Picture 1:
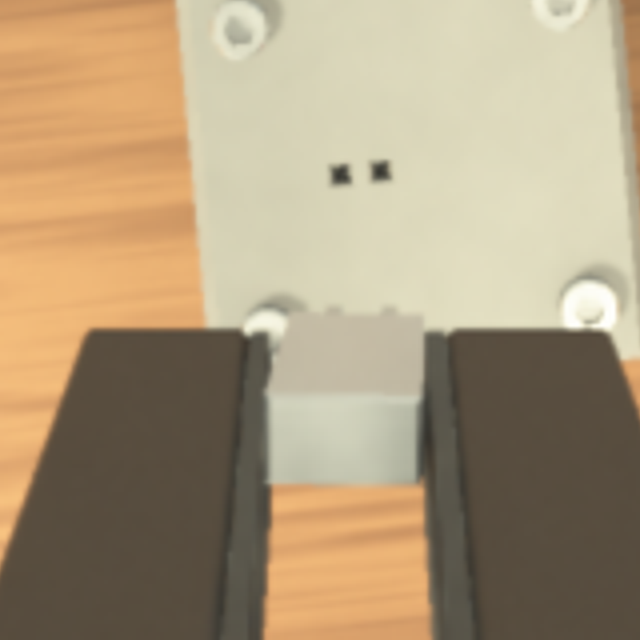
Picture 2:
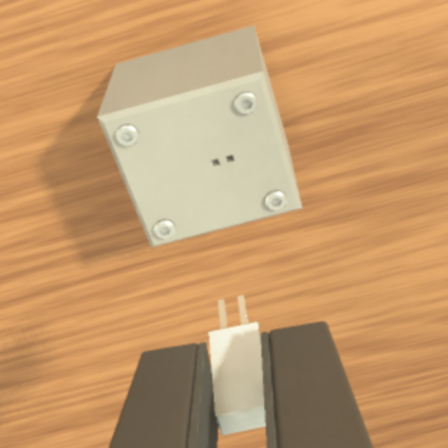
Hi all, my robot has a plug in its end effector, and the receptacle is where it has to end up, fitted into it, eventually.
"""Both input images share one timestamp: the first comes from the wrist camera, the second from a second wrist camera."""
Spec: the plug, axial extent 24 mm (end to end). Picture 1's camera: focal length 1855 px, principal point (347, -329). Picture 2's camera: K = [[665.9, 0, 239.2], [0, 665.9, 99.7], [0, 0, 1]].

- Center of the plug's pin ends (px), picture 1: (362, 314)
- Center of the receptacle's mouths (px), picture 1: (361, 173)
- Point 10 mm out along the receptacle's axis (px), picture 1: (362, 205)
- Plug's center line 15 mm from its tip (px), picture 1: (351, 387)
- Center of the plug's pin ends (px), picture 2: (231, 299)
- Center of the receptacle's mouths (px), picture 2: (222, 161)
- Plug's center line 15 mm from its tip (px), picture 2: (239, 370)
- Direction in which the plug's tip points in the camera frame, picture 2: [-0.10, -0.46, 0.88]
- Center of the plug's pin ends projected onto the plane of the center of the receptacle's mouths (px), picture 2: (225, 170)
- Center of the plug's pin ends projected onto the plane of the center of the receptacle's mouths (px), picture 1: (358, 143)
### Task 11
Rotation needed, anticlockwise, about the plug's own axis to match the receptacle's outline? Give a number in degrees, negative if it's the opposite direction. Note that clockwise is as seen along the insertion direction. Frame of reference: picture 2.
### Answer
5
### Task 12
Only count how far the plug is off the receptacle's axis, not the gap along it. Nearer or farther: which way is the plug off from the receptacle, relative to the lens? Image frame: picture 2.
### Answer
Farther
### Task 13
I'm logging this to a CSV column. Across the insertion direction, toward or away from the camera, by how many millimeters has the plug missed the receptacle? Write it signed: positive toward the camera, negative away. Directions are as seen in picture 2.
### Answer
-3
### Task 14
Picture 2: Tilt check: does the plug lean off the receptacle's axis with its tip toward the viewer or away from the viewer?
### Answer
Toward
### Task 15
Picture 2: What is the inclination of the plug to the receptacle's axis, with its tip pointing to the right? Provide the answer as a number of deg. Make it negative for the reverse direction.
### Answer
-3
